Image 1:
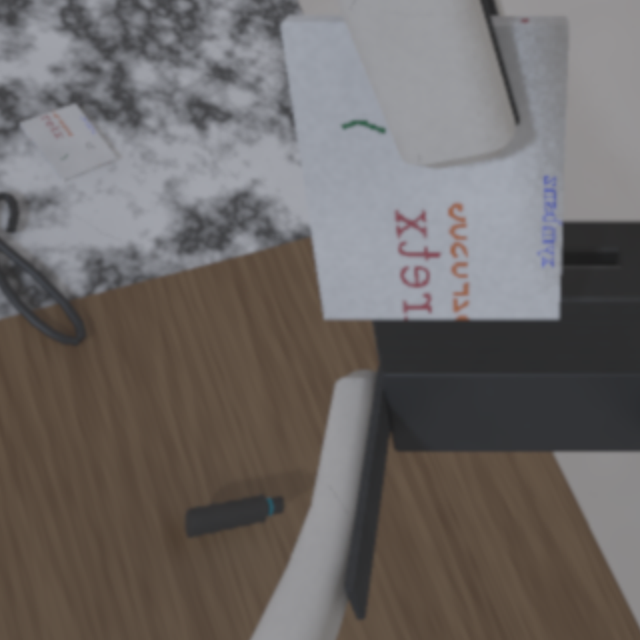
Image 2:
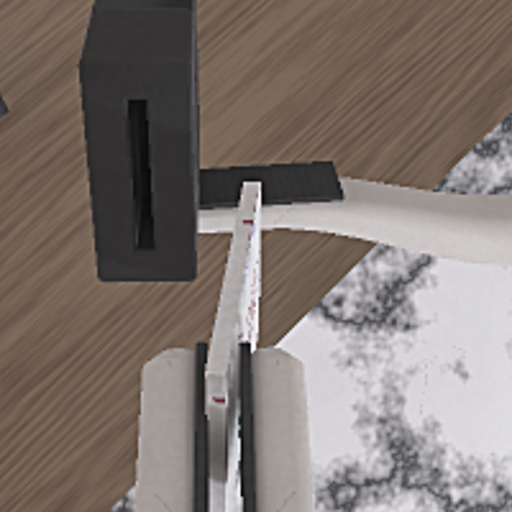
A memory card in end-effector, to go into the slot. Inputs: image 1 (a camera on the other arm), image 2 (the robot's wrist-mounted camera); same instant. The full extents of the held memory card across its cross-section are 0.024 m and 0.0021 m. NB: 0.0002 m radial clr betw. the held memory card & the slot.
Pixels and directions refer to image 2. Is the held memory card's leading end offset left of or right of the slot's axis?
Right

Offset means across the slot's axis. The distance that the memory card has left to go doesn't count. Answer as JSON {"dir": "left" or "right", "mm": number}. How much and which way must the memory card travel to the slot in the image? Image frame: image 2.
{"dir": "left", "mm": 15}

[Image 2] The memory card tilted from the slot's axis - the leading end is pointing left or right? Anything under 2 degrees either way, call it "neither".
Right

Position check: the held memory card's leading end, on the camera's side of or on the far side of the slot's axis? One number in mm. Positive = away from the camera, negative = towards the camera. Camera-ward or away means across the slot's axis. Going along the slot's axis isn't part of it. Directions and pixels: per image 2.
7

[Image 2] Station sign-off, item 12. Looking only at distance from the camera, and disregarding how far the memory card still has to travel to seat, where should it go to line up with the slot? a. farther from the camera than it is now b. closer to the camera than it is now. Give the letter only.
b

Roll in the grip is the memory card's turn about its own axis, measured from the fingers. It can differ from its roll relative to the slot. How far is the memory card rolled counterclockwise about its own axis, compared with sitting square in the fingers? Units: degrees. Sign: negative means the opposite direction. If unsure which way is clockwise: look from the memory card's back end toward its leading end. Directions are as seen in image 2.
0.0
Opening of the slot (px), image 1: (519, 256)
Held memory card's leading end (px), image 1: (442, 313)
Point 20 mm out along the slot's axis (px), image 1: (519, 124)
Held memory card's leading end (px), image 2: (251, 256)
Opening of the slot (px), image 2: (141, 179)
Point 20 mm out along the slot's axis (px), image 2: (130, 282)
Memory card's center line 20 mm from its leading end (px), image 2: (232, 370)
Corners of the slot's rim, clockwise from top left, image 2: (127, 100), (146, 99), (154, 251), (136, 251)
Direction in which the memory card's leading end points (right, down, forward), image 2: [0.13, -0.49, 0.86]
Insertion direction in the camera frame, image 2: [-0.01, -0.50, 0.87]
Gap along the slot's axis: 6 mm
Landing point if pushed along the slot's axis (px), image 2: (250, 226)
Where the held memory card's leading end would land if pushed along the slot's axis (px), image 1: (446, 351)

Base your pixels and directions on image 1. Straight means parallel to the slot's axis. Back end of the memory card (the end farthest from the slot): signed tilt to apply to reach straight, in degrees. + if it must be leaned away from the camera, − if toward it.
-8.2°

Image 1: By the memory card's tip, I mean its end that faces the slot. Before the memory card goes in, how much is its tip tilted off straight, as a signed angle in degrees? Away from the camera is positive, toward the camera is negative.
-8.2°
